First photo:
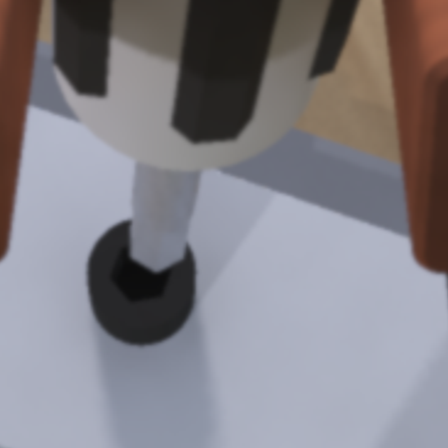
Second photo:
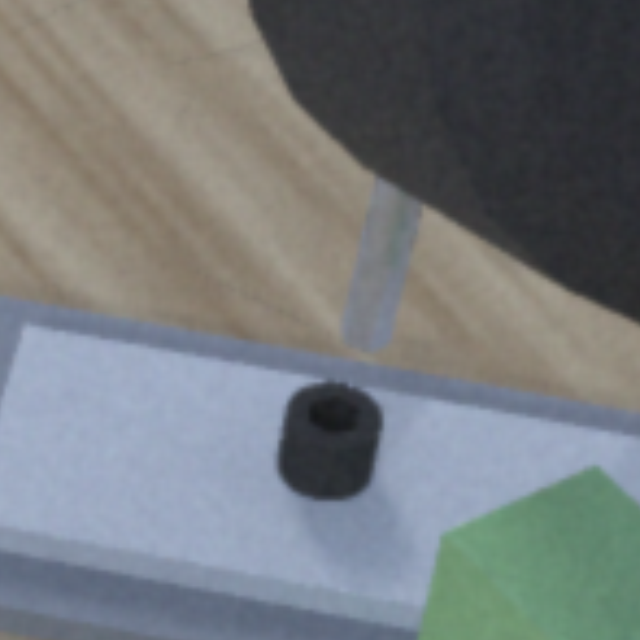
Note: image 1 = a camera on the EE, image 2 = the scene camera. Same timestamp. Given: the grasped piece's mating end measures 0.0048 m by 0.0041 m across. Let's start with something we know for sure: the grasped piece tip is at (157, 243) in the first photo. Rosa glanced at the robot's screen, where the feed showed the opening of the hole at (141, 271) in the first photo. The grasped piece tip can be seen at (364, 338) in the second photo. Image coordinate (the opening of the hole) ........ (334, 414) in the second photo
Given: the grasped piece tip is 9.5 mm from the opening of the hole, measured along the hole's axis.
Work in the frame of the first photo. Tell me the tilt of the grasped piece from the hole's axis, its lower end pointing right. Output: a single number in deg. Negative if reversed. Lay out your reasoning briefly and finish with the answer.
Lower end at (157, 243)
30 mm back along its center line: (178, 102)
If it were straight, that would be at (155, 121)
The difference has a component of 22.9 px right
At about 15.27 px/mm, that's 22.9 / 15.27 = 1.5 mm
Its top leans asin(1.5 / 30) = 3° that way, so its lower end points left
Answer: -3
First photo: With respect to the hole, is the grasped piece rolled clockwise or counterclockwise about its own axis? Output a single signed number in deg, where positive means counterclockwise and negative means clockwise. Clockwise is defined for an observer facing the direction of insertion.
19
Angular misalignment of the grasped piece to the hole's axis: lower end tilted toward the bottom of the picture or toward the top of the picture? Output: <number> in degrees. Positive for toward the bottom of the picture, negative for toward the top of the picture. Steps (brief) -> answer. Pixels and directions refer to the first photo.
Lower end at (157, 243)
30 mm back along its center line: (178, 102)
If it were straight, that would be at (155, 121)
The difference has a component of 18.9 px toward the top of the picture
At about 14.67 px/mm, that's 18.9 / 14.67 = 1.3 mm
Its top leans asin(1.3 / 30) = 2° that way, so its lower end points toward the bottom of the picture
Answer: 2
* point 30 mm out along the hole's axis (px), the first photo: (136, 162)
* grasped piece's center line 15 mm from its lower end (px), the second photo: (395, 206)
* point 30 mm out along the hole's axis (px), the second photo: (383, 161)
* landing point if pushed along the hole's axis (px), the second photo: (349, 415)
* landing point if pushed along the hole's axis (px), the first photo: (157, 274)
